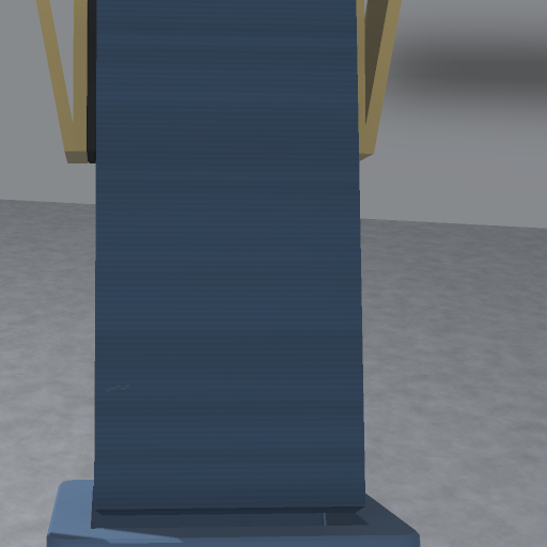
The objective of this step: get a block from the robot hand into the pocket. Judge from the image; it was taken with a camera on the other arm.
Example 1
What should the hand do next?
It's lined up and straight, so push it straight in.
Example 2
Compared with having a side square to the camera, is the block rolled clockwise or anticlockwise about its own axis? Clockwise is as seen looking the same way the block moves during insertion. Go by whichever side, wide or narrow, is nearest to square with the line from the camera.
Anticlockwise
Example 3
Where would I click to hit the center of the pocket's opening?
(218, 503)
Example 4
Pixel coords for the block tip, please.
(218, 494)
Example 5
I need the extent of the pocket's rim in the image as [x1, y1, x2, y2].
[90, 483, 369, 528]
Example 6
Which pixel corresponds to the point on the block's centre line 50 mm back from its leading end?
(216, 112)
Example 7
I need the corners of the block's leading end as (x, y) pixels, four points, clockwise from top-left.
(102, 479), (314, 477), (355, 512), (102, 515)
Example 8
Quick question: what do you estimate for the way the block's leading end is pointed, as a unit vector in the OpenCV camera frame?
[0.00, 1.00, -0.08]
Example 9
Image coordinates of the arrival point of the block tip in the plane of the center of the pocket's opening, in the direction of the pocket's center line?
(218, 503)
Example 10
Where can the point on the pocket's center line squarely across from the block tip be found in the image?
(218, 494)
